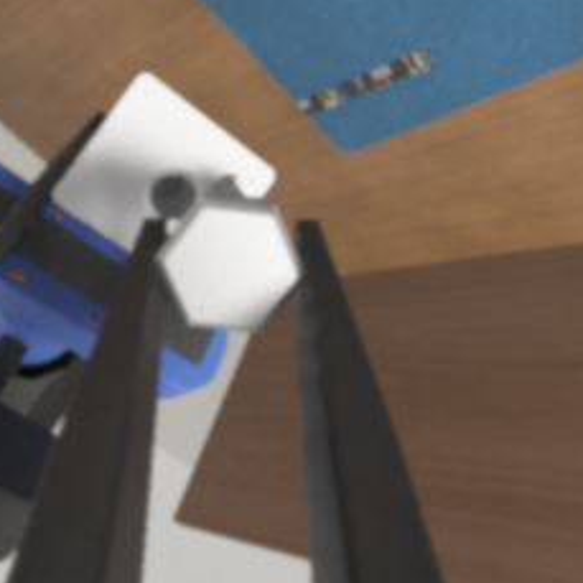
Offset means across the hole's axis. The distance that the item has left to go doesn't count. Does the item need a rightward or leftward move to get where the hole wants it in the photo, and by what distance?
Leftward, 15 mm
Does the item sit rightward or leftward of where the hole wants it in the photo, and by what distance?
Rightward, 15 mm
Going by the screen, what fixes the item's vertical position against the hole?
Bring it lower
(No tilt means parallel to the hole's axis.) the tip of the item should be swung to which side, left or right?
left
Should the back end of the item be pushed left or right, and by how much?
Right, 10°
